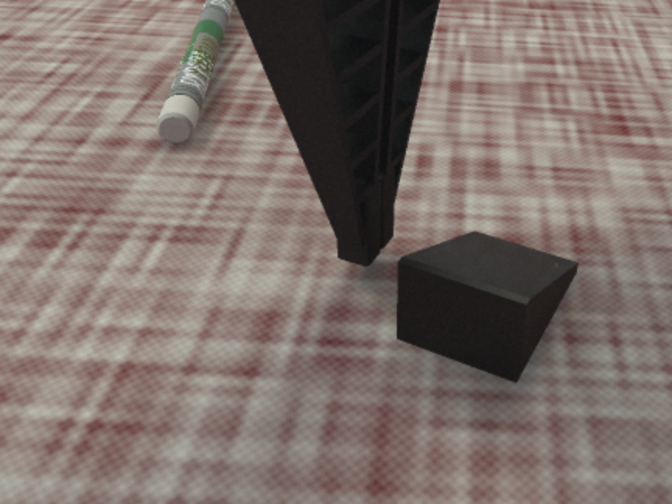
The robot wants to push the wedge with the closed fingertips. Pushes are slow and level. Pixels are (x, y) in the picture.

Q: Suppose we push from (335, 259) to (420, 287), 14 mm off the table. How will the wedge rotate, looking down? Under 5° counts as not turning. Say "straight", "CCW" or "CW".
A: CCW
